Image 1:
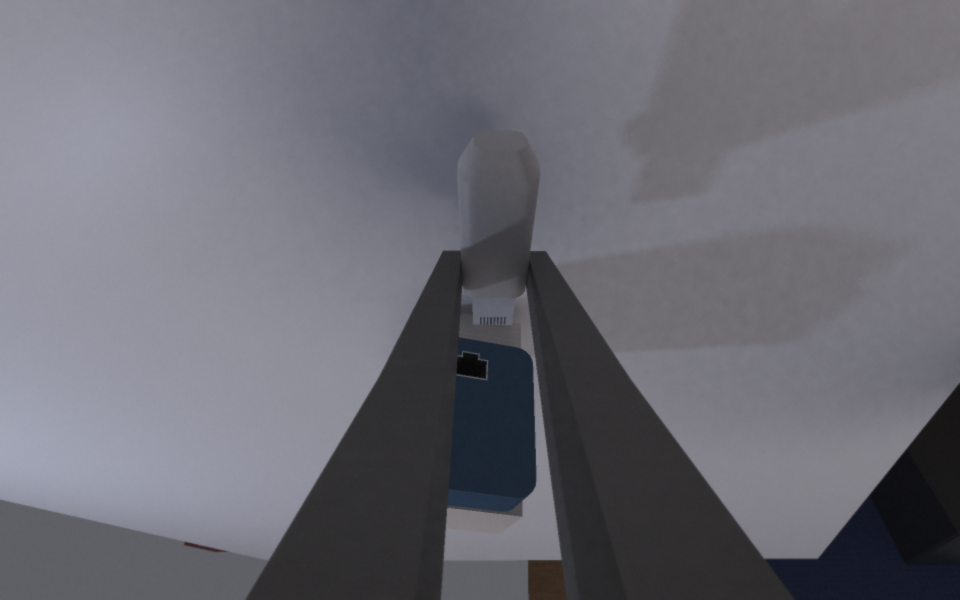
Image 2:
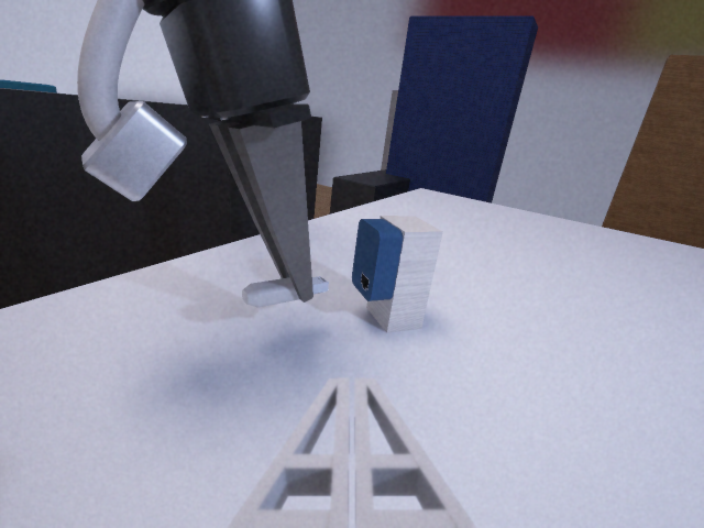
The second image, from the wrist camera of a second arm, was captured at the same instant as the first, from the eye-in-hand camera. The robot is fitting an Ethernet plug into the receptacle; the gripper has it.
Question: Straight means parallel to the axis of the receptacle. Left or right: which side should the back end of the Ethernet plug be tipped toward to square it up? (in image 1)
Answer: Right
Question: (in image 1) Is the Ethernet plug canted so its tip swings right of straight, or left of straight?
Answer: Right
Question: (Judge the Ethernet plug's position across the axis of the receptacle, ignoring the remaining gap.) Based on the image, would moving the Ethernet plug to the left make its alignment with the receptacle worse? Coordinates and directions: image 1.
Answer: No
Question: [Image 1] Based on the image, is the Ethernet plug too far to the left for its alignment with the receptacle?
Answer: No
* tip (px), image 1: (492, 316)
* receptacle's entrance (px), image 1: (469, 367)
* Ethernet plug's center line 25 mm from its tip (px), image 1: (494, 256)
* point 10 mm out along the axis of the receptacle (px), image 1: (475, 352)
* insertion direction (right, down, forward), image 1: [-0.22, 0.62, 0.75]
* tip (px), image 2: (324, 283)
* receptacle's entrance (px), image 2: (364, 281)
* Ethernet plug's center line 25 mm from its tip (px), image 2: (291, 288)
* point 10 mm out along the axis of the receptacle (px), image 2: (352, 282)
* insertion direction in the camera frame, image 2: [0.92, -0.04, 0.38]
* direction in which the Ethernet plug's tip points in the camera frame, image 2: [0.82, -0.12, 0.56]
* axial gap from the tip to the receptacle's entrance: 31 mm
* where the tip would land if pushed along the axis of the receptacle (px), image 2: (364, 280)
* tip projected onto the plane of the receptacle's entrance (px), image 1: (471, 367)
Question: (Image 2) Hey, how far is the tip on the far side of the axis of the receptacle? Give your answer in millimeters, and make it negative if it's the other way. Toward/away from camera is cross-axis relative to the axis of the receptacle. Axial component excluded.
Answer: 1
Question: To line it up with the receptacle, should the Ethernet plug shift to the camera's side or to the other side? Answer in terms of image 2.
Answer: the camera's side
